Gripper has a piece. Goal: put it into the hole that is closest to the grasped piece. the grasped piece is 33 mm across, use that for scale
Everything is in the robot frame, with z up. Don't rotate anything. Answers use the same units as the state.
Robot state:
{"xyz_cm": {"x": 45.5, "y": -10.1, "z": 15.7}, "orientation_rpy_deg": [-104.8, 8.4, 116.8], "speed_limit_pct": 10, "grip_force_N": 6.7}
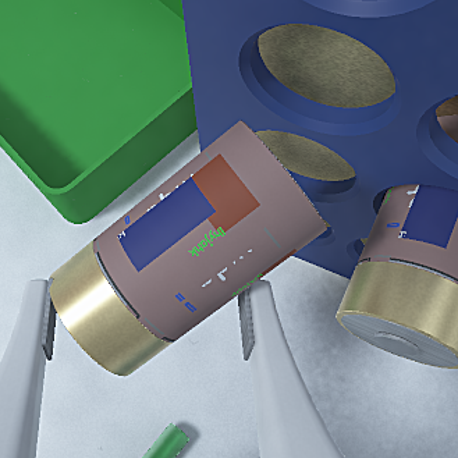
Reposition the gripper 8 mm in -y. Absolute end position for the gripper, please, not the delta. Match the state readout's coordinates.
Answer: {"x": 45.5, "y": -10.9, "z": 15.7}
